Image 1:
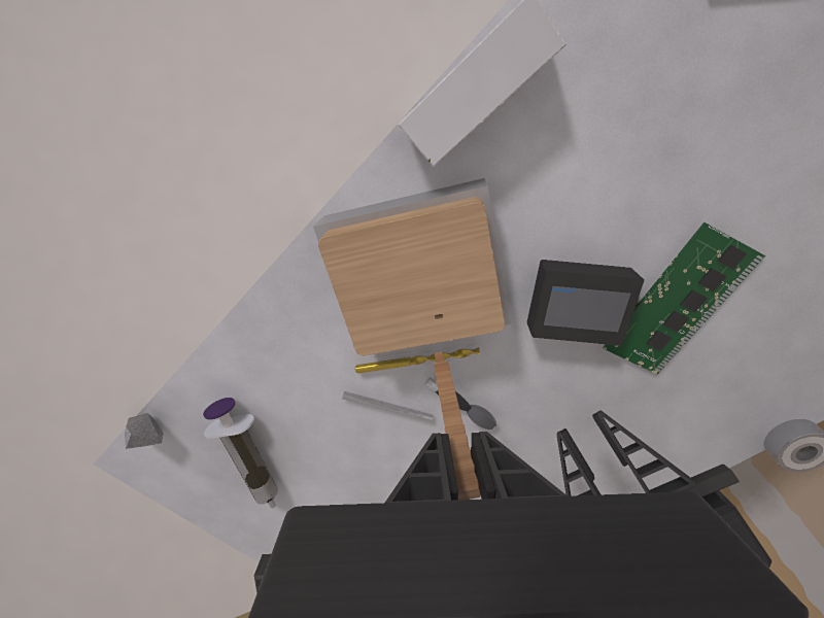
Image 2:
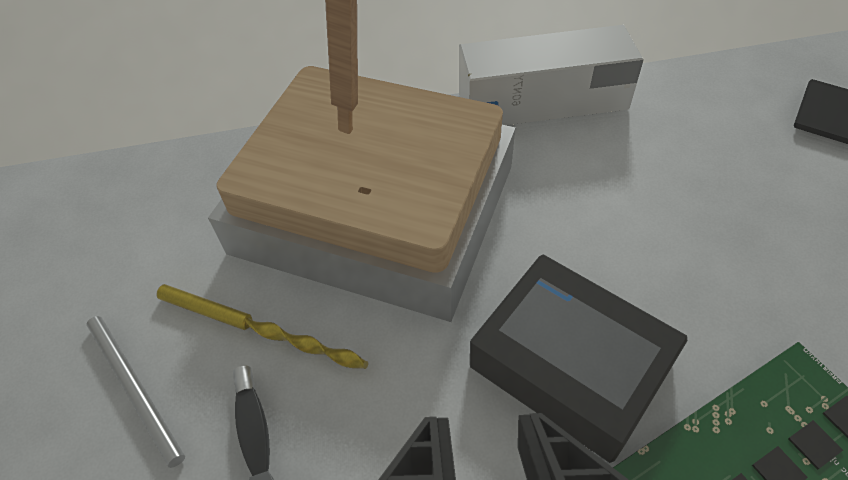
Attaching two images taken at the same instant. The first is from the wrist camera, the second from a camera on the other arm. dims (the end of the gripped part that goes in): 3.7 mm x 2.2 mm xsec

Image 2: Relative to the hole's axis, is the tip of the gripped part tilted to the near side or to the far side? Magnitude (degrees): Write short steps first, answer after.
Tip at [345, 130]
30 mm back along its center line: [342, 39]
If it were straight, that would be at [327, 35]
The difference has a component of 4.7 px to the near side
At about 2.57 px/mm, that's 4.7 / 2.57 = 1.8 mm
Its rear end leans asin(1.8 / 30) = 3° that way, so its tip points to the far side
Final answer: 3 deg to the far side
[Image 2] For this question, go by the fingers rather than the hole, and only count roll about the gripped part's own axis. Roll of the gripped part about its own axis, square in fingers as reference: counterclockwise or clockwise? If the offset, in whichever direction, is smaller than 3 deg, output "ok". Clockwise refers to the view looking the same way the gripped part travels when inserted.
Counterclockwise
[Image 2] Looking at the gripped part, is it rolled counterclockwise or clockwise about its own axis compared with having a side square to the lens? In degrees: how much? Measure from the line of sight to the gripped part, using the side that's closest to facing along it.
28 deg clockwise
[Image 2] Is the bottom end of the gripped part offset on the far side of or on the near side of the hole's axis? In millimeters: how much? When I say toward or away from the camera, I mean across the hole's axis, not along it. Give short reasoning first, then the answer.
Image 2: tip at [345, 130], hole at [364, 190]
Image 1: tip at [438, 354], hole at [439, 316]
Let g be the gap along the axis, d the offset away from image 2's camera, and s the offset to the right in image 2
s ≈ -2.3 mm
In image 2 it looks 17.0 mm out along the axis: 0.67 g + 0.74 d + 0.01 s = 17.0
In image 1 it looks 16.4 mm out along the axis: 0.46 g - 0.63 d - 0.63 s = 16.4
Solving: g = 28.6 mm, d = -2.9 mm
Final answer: 2.9 mm to the near side
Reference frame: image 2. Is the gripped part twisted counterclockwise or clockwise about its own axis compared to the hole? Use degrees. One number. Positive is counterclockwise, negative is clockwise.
-2
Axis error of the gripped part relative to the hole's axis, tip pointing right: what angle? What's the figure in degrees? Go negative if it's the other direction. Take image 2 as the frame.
-6
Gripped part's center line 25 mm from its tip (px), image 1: [445, 387]
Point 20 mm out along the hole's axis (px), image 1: [438, 336]
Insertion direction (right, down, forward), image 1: [0.05, -0.45, 0.89]
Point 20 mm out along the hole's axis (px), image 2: [356, 144]
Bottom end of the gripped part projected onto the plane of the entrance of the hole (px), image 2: [358, 198]
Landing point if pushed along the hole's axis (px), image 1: [439, 323]
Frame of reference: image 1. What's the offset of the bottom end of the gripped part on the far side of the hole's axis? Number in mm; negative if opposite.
3.7
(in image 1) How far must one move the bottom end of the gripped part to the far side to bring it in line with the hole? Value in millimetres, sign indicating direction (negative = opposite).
-3.7
